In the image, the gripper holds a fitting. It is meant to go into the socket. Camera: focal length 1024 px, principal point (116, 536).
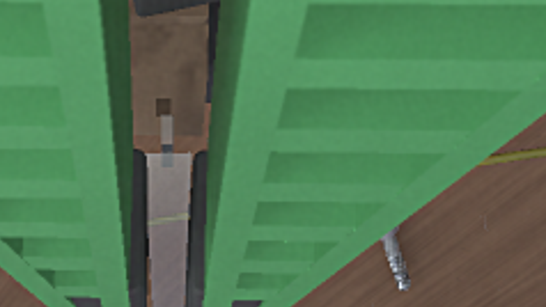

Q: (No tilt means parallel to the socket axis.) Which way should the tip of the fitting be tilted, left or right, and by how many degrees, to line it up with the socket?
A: Right, 2 degrees
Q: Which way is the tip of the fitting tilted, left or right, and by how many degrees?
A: Left, 2 degrees
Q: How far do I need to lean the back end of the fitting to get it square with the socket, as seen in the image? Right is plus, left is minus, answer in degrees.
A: -2°
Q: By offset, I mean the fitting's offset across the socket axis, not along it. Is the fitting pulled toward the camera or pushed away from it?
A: pushed
